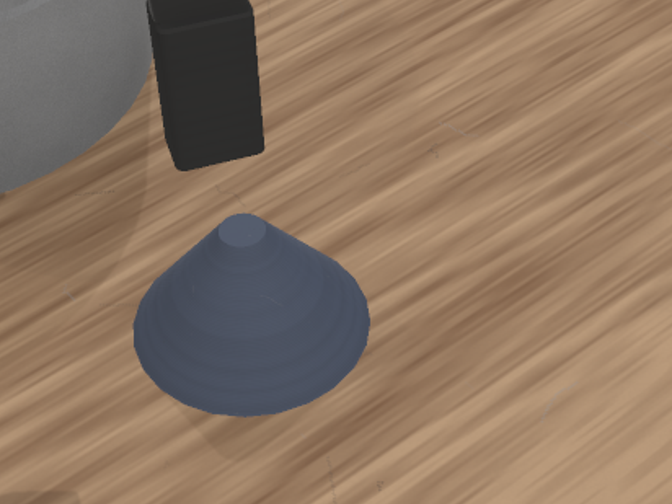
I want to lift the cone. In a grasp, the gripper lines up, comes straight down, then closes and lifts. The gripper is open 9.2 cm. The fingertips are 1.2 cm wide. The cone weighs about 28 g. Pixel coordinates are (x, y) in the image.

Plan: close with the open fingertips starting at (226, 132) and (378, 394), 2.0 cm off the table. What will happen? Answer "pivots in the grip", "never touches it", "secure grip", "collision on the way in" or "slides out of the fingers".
slides out of the fingers
